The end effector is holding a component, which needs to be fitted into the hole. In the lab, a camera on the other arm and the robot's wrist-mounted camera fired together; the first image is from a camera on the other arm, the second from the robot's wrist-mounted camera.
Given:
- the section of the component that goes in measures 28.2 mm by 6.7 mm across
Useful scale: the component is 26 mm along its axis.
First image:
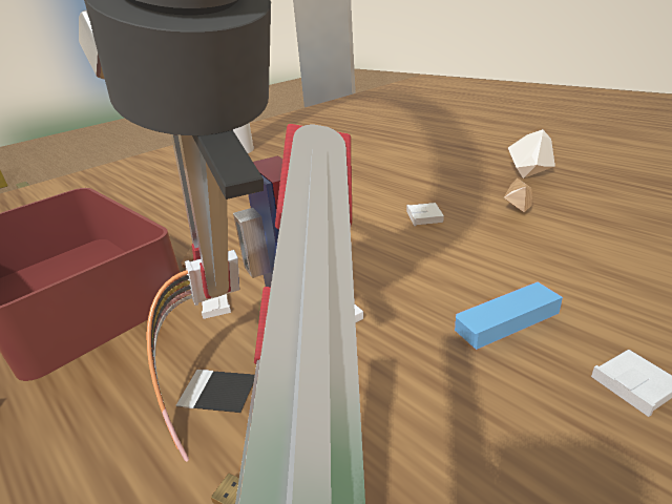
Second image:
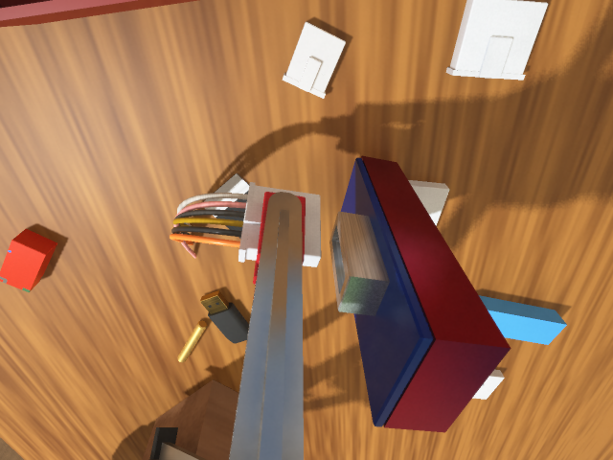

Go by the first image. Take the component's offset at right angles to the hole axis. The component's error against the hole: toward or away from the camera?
Away
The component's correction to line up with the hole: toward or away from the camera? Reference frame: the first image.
Toward
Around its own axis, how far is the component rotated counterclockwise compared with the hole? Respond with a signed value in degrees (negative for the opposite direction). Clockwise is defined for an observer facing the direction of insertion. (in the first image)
-19
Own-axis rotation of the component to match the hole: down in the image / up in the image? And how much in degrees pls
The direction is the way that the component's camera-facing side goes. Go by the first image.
Up, 19°
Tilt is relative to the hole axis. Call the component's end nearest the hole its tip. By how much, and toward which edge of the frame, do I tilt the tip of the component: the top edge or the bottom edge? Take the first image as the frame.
2° toward the top edge
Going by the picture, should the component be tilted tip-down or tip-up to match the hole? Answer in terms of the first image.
tip-up
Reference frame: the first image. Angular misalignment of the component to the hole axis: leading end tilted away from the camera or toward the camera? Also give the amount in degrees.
Away, 1°
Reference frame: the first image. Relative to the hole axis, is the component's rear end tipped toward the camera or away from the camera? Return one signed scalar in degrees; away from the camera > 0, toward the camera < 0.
-1
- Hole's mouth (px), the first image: (242, 246)
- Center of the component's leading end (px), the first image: (237, 270)
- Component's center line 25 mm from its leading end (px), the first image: (192, 283)
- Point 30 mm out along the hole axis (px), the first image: (188, 263)
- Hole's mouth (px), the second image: (337, 256)
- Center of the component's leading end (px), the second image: (318, 229)
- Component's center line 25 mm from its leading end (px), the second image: (248, 220)
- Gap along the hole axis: 6 mm
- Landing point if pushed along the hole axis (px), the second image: (334, 231)
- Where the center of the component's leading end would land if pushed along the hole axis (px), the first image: (246, 267)
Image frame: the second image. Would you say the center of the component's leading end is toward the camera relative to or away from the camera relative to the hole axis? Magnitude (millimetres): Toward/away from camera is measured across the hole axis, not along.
Away, 11 mm
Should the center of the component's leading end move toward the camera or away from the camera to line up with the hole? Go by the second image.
Toward
